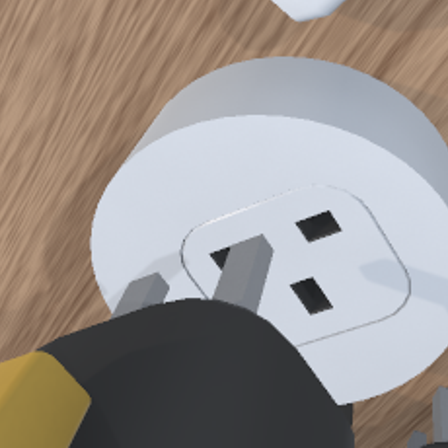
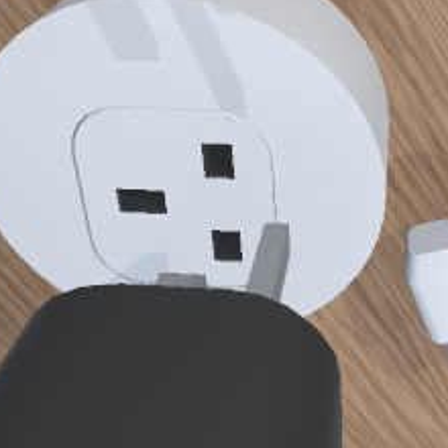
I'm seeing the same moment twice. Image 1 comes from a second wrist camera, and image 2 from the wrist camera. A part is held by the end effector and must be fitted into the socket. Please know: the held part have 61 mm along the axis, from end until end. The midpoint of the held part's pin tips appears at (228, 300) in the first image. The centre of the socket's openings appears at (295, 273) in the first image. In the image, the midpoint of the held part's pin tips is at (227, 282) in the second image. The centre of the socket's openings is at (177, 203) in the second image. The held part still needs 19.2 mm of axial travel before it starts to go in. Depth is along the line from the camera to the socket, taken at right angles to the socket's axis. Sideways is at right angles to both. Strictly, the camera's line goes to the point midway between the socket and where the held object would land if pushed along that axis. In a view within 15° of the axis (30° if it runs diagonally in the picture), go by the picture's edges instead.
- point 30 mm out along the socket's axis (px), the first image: (264, 416)
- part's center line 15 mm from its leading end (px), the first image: (201, 383)
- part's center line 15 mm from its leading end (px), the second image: (199, 367)
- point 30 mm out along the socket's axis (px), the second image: (110, 340)
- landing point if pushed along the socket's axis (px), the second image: (253, 201)
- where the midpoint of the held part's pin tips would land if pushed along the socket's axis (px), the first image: (254, 222)

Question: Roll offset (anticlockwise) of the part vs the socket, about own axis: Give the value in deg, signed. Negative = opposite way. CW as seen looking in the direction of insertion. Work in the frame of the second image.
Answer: 0

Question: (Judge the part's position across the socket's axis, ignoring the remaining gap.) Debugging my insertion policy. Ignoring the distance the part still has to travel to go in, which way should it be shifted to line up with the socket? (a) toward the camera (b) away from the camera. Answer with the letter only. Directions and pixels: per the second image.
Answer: b

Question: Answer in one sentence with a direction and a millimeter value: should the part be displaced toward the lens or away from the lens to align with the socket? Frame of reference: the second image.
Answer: It should be displaced 7 mm away from the lens.

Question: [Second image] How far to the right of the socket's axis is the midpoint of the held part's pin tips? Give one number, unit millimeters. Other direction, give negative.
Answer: 14

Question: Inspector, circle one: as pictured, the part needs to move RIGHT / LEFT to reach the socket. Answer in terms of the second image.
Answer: Left

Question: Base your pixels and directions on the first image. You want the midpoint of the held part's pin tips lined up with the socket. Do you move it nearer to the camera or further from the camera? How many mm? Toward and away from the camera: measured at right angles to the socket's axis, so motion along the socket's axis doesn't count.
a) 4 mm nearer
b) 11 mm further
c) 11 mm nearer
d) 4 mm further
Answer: b
